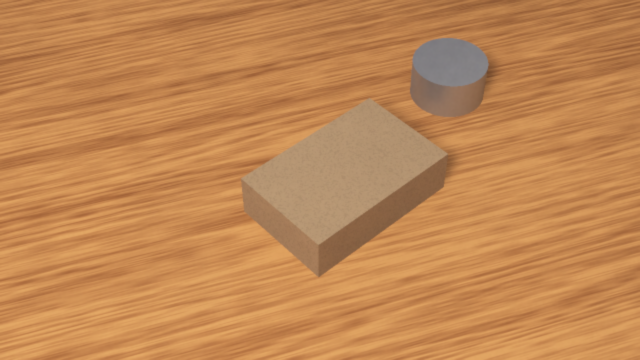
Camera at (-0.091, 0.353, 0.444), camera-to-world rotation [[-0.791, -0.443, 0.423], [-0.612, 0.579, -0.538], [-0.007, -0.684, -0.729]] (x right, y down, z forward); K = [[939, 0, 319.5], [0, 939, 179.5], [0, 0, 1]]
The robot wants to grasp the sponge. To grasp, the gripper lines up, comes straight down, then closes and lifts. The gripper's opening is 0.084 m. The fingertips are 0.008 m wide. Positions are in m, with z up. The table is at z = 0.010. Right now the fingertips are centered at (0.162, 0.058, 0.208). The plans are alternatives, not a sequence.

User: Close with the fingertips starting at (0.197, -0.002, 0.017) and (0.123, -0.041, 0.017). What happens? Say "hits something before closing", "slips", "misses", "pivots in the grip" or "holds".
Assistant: slips

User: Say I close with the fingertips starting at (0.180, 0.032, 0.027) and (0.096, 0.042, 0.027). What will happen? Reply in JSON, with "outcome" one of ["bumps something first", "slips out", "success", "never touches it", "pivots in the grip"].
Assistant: {"outcome": "success"}

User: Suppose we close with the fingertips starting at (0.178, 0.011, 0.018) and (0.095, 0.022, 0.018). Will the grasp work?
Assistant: Yes
